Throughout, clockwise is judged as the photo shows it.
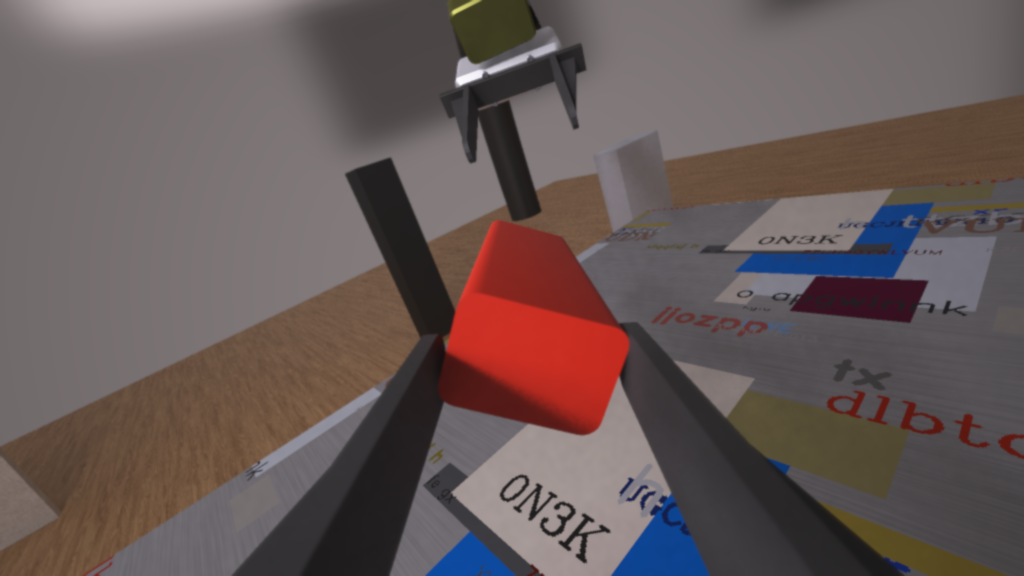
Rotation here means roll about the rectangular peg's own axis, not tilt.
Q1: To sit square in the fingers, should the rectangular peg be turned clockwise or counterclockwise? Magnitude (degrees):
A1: Counterclockwise, 19°
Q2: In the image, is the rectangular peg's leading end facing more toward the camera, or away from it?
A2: Away
